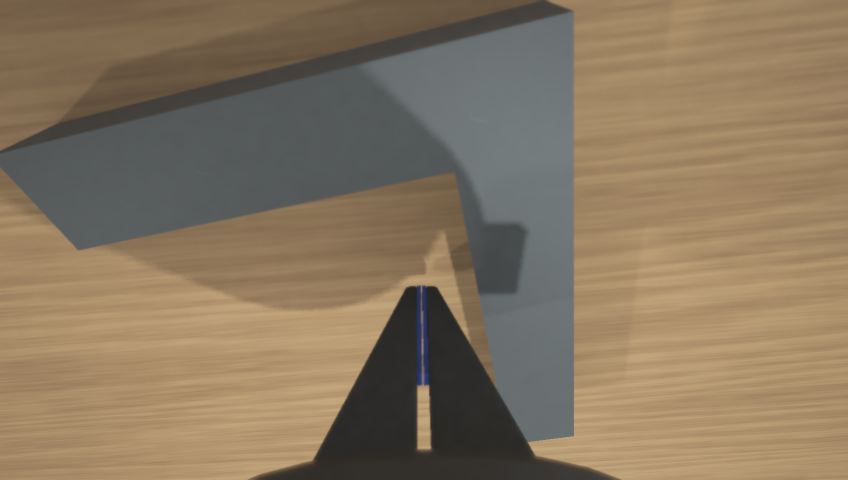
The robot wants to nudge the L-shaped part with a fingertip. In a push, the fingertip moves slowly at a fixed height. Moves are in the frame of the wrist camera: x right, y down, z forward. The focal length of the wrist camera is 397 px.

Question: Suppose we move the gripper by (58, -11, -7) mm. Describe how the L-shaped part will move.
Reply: It slides, and turns counterclockwise by about 20° (seen from above).
